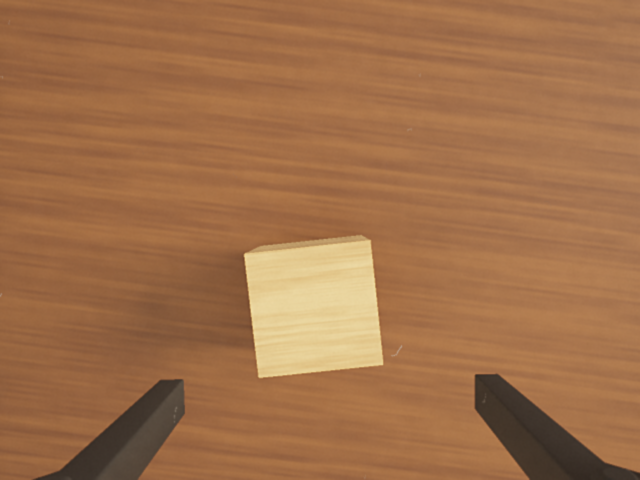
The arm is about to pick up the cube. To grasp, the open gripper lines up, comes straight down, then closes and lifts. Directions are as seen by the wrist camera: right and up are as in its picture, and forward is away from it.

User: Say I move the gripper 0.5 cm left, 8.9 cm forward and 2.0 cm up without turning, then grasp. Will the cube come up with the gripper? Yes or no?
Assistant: Yes

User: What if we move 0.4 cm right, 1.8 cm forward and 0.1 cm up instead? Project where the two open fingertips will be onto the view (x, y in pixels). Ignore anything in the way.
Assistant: (211, 377) and (469, 373)

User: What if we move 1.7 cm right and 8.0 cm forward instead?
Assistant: (268, 341) and (456, 337)

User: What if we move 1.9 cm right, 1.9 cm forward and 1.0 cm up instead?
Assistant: (257, 349) and (513, 344)

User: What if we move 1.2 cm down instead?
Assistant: (184, 437) and (474, 433)

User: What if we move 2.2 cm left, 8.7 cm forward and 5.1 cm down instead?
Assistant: (188, 447) and (370, 444)

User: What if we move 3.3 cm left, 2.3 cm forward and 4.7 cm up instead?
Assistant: (105, 238) and (354, 233)

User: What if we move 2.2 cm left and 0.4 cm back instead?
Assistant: (102, 401) and (400, 396)

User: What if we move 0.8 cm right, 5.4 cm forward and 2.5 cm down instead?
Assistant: (240, 416) and (452, 412)
